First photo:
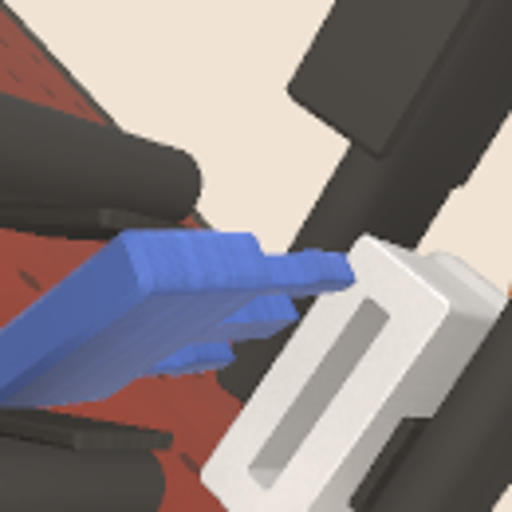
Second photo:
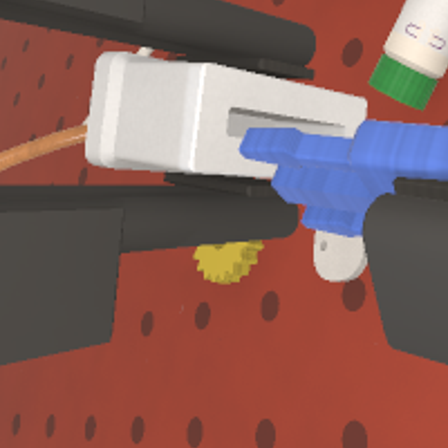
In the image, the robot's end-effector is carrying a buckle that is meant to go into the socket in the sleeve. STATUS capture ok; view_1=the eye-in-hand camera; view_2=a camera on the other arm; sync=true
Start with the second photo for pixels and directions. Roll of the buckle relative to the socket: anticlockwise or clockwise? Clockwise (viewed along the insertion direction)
clockwise
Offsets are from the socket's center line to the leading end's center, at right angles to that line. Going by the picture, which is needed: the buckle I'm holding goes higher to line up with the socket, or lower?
higher
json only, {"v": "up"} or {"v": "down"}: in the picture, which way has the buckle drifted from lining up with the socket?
{"v": "down"}
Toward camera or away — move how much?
6 mm away from the camera.
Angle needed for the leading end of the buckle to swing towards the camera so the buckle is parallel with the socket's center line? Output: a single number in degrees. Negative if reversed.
-12
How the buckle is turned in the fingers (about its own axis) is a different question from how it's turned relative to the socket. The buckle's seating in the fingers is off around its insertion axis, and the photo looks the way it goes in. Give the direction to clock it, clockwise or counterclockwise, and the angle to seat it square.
clockwise, 30°
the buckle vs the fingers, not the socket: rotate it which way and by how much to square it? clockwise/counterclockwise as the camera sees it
clockwise, 30°
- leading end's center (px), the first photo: (280,313)
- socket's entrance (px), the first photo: (316,395)
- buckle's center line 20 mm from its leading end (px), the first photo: (166,320)
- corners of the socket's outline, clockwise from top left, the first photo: (366,294), (391,315), (267,493), (245,471)
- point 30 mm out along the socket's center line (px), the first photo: (167,376)
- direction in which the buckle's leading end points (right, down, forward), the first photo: [0.62, -0.07, 0.78]
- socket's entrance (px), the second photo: (292,130)
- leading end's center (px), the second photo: (280,181)
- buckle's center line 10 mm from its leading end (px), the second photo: (336,189)
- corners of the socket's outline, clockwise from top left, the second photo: (229,106), (346,126), (343,150), (225,136)
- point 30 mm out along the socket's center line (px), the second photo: (445,145)
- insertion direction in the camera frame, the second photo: [-0.80, -0.07, 0.59]
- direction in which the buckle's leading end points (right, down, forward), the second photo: [-0.91, -0.09, 0.42]
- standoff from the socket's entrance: 5 mm
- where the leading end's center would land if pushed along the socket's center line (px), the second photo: (259,178)
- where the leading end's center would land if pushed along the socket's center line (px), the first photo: (300,318)
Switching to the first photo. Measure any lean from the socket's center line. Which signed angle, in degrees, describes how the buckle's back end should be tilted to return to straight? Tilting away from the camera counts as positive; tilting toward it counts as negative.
-5°
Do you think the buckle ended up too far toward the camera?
No
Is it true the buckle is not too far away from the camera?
No
